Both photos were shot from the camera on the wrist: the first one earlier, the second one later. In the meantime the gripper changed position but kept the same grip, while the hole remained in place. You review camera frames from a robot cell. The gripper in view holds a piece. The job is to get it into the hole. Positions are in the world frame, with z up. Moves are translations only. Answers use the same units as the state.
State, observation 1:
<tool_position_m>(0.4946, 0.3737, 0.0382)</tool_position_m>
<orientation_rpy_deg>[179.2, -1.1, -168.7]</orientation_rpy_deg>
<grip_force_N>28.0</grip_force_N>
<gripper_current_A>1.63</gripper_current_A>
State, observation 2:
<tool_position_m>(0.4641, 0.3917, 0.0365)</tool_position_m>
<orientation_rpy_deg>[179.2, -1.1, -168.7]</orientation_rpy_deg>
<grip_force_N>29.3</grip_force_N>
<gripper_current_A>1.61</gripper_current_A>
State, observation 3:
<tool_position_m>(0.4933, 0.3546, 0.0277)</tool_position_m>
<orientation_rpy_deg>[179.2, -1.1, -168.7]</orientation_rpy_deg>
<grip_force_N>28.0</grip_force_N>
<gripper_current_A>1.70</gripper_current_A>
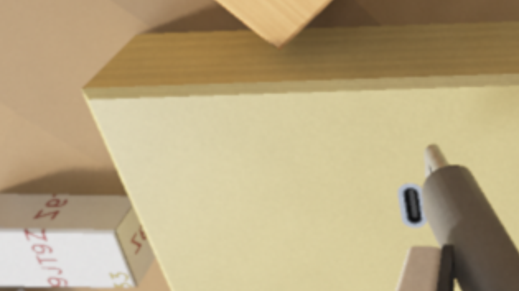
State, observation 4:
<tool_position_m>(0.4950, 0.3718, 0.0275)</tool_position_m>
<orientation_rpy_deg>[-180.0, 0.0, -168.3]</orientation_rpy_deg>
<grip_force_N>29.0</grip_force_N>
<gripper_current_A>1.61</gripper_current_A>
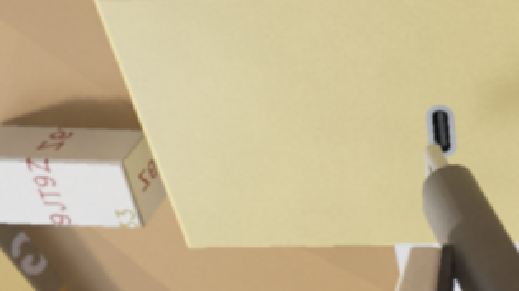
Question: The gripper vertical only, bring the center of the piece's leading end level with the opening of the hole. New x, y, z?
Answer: (0.4950, 0.3718, 0.0194)
